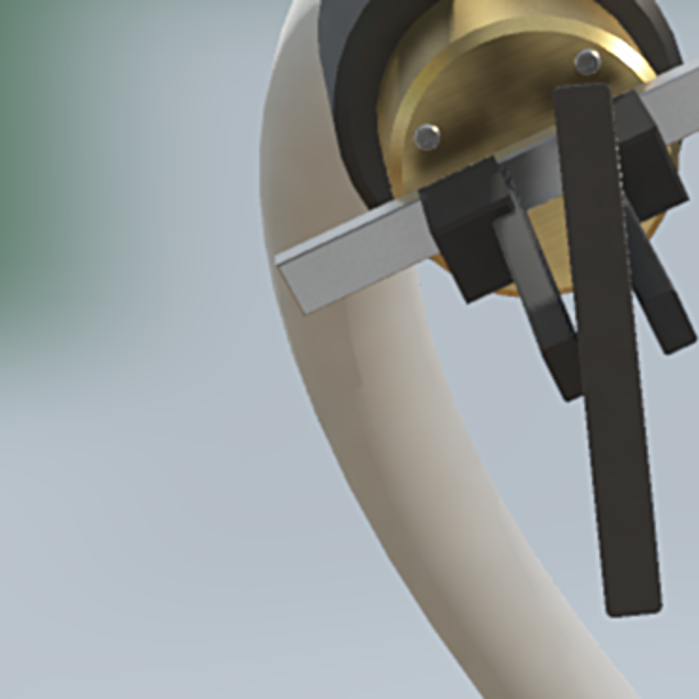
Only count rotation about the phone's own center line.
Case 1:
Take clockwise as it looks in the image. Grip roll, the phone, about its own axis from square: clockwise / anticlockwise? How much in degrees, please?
Clockwise, 19.6°

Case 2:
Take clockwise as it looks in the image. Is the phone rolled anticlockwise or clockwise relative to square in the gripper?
Clockwise

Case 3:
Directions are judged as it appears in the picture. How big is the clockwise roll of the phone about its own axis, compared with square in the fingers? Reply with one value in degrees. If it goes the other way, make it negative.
19.6
